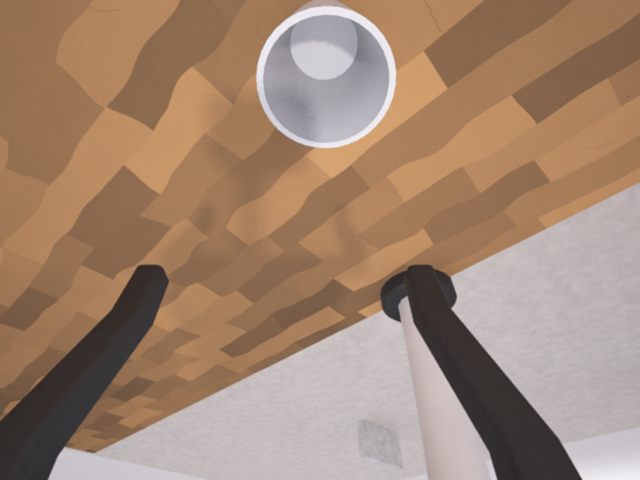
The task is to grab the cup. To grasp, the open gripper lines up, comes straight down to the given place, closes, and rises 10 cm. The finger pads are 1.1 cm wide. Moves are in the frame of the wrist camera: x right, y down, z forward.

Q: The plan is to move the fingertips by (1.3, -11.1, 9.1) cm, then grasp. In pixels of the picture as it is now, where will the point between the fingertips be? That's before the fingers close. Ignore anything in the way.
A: (322, 74)

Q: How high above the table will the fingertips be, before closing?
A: 5.5 cm

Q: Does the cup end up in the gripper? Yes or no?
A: Yes

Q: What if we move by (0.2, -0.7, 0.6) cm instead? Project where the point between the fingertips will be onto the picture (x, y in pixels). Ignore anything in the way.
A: (293, 253)

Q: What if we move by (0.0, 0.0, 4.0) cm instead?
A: (294, 266)
